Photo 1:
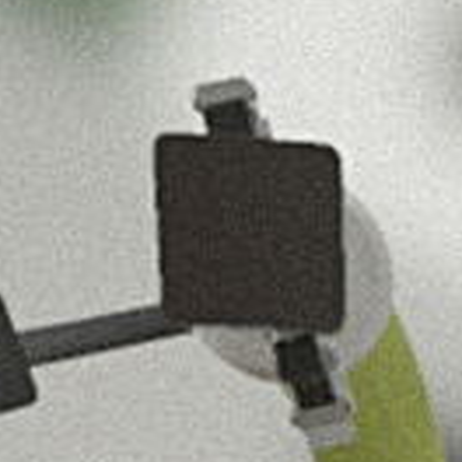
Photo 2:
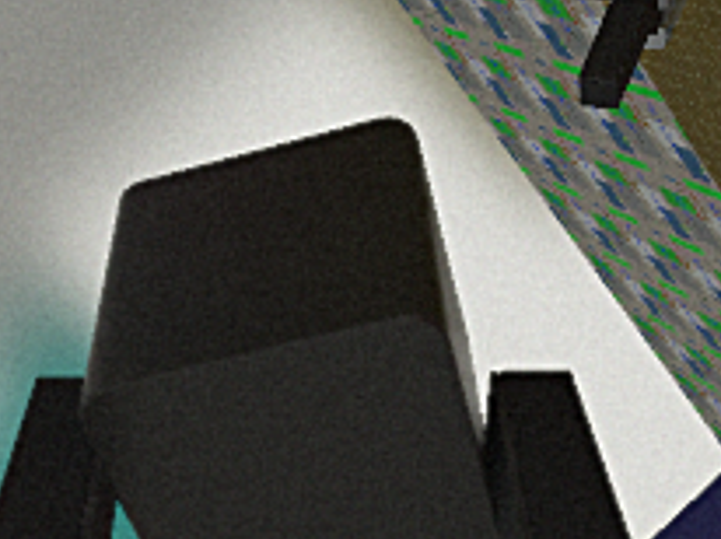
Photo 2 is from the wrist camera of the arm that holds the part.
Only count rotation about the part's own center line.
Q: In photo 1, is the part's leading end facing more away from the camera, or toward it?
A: Toward
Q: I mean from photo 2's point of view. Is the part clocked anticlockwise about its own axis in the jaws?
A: Yes
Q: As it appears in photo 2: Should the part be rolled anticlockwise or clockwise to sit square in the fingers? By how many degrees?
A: Clockwise, 15°
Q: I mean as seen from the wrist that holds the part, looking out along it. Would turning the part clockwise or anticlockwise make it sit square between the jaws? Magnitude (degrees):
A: Clockwise, 15°
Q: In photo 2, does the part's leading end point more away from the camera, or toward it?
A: Away
